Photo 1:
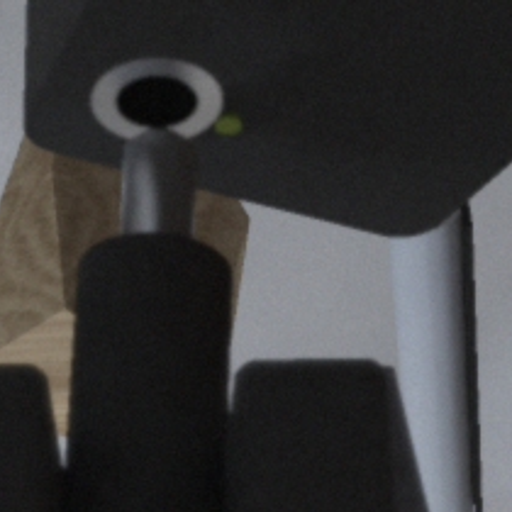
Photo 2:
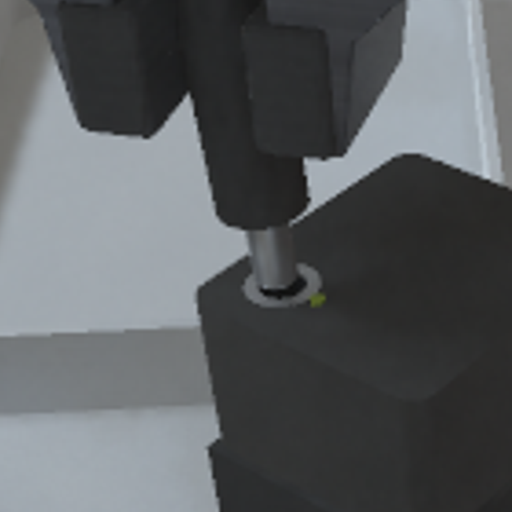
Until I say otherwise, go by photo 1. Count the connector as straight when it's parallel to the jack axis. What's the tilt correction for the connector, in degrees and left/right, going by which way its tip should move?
2.7° left
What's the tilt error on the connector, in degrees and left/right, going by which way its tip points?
2.7° right
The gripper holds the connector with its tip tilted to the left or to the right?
The tip is tilted to the right.
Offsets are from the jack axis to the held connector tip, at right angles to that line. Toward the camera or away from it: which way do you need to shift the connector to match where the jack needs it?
Toward
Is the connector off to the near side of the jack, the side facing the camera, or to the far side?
far
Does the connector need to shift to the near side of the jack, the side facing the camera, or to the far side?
near
